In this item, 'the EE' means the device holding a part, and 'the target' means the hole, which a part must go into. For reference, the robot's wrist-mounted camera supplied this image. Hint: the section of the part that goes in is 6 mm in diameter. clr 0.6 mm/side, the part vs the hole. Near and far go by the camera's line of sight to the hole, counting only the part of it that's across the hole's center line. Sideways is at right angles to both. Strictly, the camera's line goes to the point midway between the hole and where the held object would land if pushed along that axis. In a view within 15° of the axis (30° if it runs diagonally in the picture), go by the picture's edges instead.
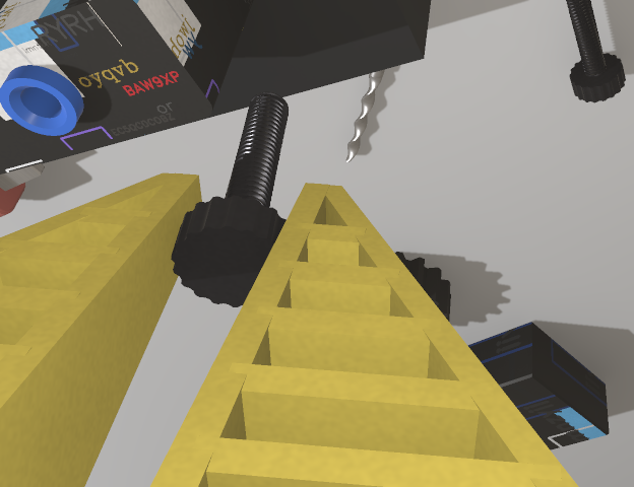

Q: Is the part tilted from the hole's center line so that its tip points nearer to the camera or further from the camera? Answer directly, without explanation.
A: Further

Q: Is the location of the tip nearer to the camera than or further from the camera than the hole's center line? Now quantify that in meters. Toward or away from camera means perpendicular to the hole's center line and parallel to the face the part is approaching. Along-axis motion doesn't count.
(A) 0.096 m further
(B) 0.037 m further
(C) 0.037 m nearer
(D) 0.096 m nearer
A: C

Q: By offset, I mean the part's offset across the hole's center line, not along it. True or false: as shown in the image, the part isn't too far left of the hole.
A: True
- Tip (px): (269, 107)
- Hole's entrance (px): (38, 107)
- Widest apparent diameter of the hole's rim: 45 px
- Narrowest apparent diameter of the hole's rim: 26 px
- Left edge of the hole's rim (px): (17, 98)
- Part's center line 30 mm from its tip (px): (236, 249)
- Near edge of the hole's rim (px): (42, 95)
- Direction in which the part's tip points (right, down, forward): [0.00, -0.71, 0.71]
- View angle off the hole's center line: 49 degrees
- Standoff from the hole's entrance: 0.013 m
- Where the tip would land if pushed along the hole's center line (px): (286, 53)
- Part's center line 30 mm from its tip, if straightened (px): (222, 262)
